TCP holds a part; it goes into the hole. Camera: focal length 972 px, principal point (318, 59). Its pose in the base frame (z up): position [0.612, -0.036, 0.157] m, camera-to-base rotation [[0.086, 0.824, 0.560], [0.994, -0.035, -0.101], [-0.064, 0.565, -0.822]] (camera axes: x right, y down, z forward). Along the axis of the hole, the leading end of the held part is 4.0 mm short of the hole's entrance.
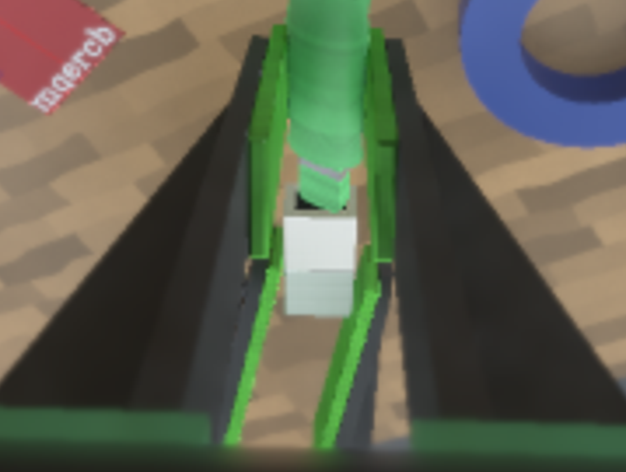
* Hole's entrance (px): (320, 200)
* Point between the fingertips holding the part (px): (326, 72)
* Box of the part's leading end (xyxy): [303, 189, 344, 214]
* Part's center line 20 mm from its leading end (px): (325, 99)
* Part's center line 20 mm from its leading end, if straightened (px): (326, 98)
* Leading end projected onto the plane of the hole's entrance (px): (323, 220)
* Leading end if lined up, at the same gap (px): (321, 181)

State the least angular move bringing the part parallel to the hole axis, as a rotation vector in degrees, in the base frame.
[0, 0, 0]

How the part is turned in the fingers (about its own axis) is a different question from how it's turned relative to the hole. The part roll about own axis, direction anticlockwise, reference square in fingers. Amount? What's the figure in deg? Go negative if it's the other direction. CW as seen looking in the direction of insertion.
-31

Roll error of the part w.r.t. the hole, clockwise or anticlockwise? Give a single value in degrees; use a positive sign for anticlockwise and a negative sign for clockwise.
-31

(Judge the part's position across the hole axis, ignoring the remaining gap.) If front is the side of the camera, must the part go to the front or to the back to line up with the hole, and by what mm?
To the back, 4.1 mm.

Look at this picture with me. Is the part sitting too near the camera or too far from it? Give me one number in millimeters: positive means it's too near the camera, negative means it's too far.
+4.1 mm

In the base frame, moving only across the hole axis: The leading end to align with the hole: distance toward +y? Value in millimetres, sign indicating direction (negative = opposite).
-0.7

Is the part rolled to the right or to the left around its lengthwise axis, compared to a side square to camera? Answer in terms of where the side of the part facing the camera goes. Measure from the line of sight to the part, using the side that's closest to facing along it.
Left

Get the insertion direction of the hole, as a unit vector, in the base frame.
[0.99, -0.10, -0.06]

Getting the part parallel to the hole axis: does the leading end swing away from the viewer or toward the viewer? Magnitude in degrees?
0 degrees
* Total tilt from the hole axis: 0 degrees
